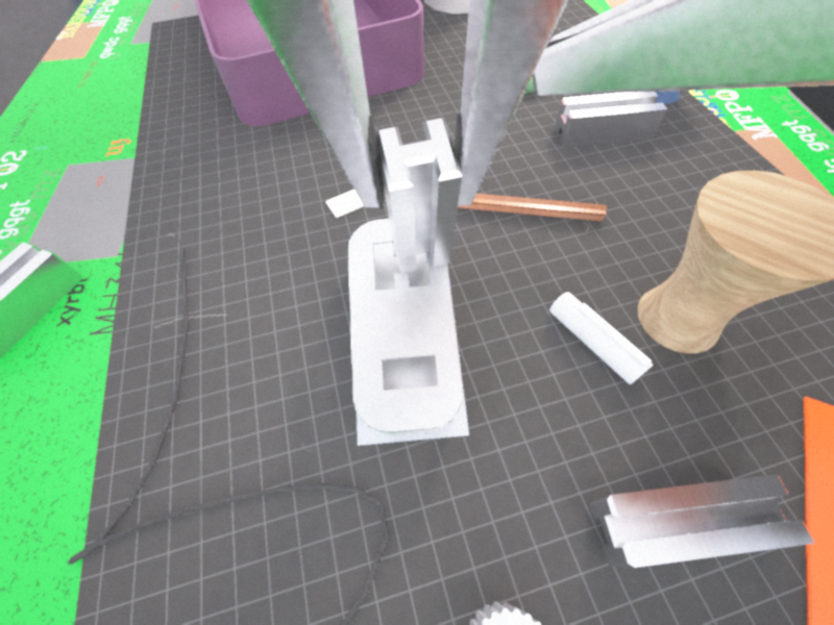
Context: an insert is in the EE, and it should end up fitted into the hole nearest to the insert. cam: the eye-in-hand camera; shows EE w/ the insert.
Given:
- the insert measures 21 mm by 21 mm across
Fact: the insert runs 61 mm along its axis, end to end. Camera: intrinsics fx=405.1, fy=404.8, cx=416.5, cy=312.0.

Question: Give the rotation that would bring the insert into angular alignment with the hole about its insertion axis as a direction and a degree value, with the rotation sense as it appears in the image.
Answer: clockwise 8 deg
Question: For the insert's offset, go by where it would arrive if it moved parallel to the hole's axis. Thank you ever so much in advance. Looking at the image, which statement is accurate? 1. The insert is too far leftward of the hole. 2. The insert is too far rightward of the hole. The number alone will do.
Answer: 2
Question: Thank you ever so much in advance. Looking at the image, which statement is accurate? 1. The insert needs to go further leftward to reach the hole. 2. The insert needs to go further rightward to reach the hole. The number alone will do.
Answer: 1
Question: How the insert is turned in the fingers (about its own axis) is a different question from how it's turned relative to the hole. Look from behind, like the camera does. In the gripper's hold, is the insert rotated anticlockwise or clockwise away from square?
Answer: It's rotated anticlockwise by 12 degrees.
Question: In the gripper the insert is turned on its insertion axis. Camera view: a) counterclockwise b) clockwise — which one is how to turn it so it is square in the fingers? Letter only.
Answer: b
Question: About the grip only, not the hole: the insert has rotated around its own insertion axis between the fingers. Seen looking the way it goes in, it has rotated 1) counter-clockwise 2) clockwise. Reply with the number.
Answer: 1
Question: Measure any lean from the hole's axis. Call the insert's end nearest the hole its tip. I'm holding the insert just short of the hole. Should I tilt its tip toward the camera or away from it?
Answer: Toward the camera.
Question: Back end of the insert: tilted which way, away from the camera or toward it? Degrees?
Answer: Toward the camera, 2°
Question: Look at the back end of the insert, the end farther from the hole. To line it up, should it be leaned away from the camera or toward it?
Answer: Away
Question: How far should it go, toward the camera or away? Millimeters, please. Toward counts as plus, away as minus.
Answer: +6.6 mm
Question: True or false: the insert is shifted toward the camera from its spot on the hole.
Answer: False
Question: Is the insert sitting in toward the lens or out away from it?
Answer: out
